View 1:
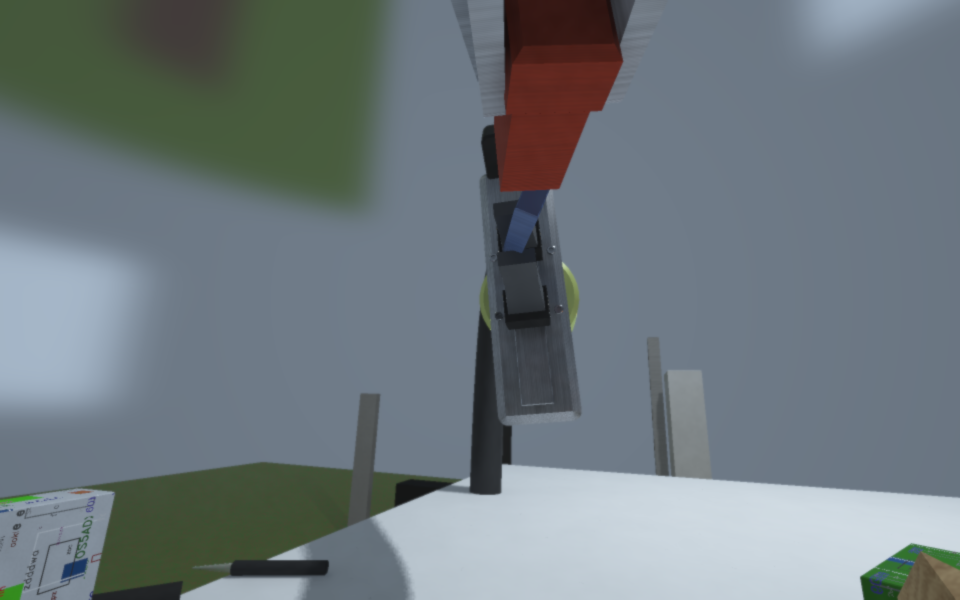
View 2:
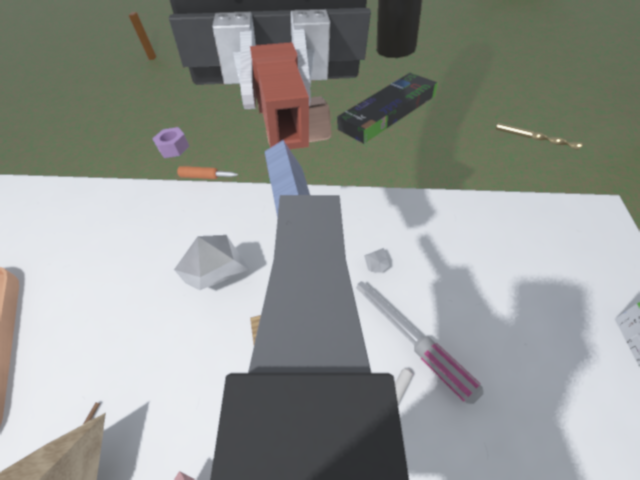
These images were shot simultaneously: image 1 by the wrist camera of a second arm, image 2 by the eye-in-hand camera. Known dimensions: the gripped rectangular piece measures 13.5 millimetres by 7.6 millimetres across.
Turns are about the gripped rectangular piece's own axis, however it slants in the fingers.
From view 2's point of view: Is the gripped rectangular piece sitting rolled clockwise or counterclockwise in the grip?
counterclockwise
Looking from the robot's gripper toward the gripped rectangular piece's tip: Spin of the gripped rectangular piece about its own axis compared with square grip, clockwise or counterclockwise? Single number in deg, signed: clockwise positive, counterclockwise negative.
-27
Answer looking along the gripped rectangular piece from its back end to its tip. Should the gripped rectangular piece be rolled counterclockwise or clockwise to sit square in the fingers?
clockwise
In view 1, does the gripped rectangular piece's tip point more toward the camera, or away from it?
toward
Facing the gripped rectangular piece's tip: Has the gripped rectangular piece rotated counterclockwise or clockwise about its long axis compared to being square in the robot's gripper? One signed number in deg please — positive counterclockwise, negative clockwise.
-27
